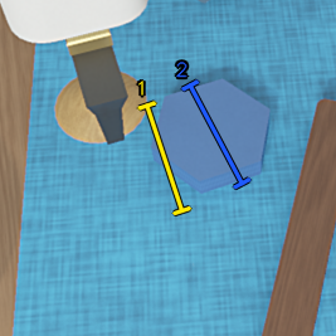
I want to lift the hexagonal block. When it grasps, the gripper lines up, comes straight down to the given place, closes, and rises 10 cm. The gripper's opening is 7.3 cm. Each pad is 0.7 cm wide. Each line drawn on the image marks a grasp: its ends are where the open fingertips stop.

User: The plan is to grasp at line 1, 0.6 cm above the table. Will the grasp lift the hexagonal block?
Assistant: No.
